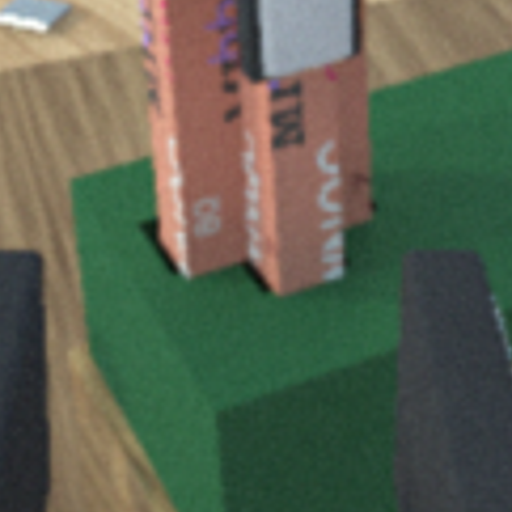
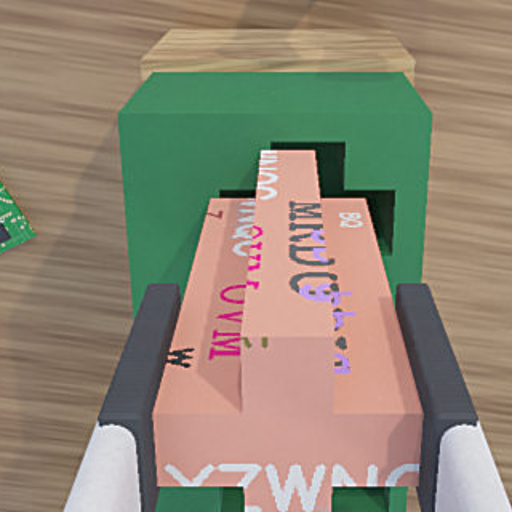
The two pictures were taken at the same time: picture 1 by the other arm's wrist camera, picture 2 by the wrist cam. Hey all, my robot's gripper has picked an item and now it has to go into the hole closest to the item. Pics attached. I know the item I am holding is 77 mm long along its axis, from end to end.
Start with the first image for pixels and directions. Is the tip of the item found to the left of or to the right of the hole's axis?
right

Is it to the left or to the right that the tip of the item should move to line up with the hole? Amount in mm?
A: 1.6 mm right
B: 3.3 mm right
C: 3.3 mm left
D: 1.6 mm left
D

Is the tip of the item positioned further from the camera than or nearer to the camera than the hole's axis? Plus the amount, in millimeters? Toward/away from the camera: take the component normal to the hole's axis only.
nearer, 4.7 mm

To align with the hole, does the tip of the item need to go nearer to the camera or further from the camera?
further
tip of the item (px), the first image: (267, 229)
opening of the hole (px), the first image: (258, 216)
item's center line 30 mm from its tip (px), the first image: (259, 97)
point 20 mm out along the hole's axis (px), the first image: (252, 130)
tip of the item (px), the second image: (287, 222)
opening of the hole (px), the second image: (307, 223)
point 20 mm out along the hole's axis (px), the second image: (309, 261)
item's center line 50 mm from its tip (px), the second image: (287, 339)
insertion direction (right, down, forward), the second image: [0.00, -0.30, 0.95]
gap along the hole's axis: 0.1 mm
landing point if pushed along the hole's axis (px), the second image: (287, 222)
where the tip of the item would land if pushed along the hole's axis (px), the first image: (267, 230)

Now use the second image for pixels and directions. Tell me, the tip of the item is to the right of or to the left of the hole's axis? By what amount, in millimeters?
left, 4.9 mm

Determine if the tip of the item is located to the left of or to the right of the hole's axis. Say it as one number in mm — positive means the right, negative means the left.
-4.9

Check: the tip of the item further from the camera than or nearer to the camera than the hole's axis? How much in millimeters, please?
nearer, 0.5 mm

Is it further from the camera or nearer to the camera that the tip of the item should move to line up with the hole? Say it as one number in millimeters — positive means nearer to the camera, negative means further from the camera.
-0.5
